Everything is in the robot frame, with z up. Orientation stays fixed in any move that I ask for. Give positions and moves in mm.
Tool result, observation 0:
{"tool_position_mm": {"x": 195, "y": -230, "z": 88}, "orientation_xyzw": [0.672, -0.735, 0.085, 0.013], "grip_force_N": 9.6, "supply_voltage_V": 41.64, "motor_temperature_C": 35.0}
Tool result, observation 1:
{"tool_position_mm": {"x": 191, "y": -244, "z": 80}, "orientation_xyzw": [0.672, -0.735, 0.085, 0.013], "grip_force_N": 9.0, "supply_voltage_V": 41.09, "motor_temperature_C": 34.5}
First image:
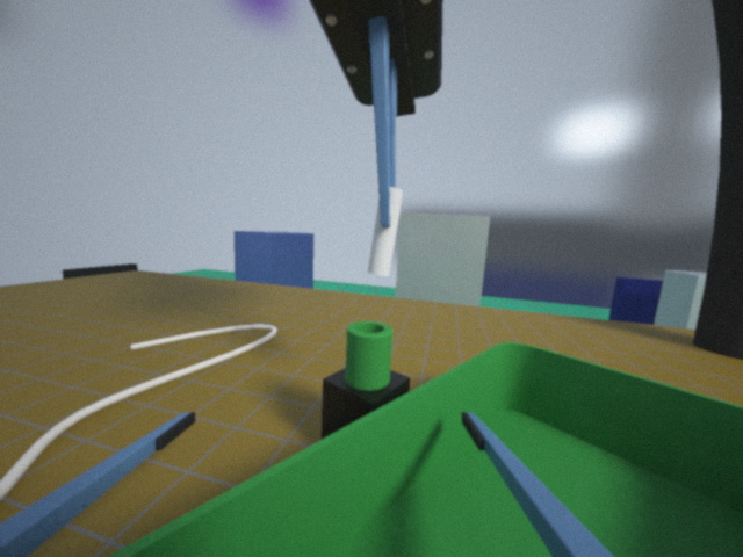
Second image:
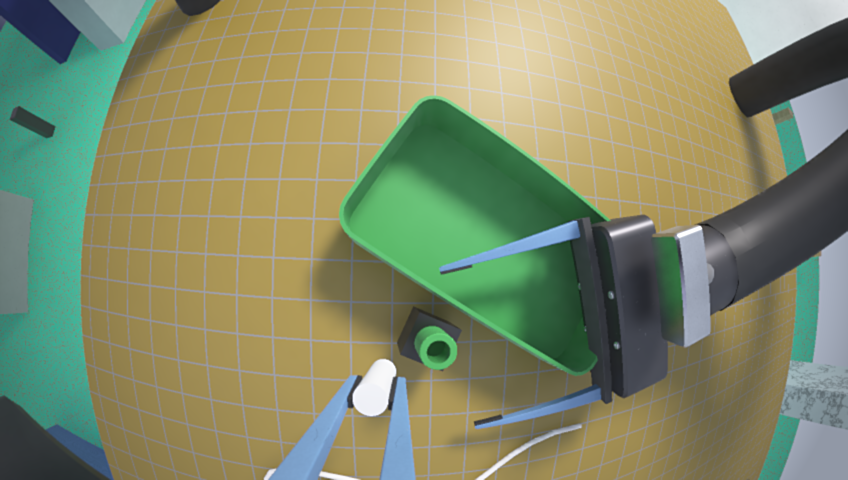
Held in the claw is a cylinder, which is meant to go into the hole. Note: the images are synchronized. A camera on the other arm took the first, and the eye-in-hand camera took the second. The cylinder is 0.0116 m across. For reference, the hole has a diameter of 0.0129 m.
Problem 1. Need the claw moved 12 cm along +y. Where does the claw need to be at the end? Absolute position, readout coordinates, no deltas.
{"x": 191, "y": -124, "z": 80}
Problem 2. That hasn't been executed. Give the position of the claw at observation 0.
{"x": 195, "y": -230, "z": 88}
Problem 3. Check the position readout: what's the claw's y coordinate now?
-244 mm
